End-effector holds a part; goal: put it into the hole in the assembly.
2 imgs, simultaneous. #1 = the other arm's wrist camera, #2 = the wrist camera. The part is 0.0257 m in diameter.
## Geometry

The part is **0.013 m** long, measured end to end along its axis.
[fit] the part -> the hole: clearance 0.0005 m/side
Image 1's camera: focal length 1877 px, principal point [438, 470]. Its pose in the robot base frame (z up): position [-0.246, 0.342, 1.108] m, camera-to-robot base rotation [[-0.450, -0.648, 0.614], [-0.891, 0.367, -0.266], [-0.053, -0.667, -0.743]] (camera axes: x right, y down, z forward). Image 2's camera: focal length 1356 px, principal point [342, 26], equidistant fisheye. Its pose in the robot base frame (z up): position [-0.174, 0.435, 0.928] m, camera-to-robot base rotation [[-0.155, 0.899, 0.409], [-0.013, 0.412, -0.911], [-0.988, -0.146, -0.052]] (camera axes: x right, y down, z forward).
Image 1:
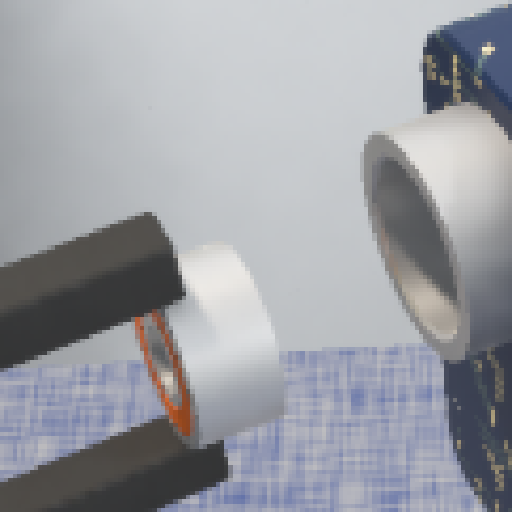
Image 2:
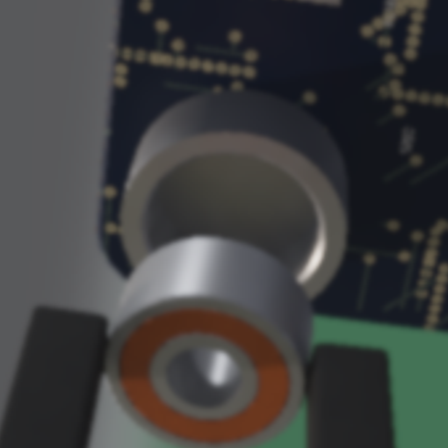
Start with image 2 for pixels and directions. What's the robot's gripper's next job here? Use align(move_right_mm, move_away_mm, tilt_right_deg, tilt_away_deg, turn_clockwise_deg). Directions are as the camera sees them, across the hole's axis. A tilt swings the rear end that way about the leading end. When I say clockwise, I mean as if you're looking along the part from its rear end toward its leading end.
align(0.2, 3.8, 3, 0, 0)
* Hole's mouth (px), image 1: [414, 249]
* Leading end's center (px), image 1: [248, 331]
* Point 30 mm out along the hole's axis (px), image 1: [220, 322]
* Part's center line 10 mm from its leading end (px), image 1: [180, 354]
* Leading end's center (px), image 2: [217, 319]
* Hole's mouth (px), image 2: [232, 231]
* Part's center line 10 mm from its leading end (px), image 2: [206, 365]
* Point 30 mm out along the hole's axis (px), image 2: [213, 353]
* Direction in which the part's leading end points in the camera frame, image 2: [0.06, -0.40, 0.91]
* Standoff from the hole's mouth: 27.3 mm
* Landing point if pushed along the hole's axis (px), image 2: [234, 210]
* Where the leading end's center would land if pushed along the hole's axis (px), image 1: [425, 264]
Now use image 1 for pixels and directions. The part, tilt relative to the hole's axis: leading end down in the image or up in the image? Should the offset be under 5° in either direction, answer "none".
none
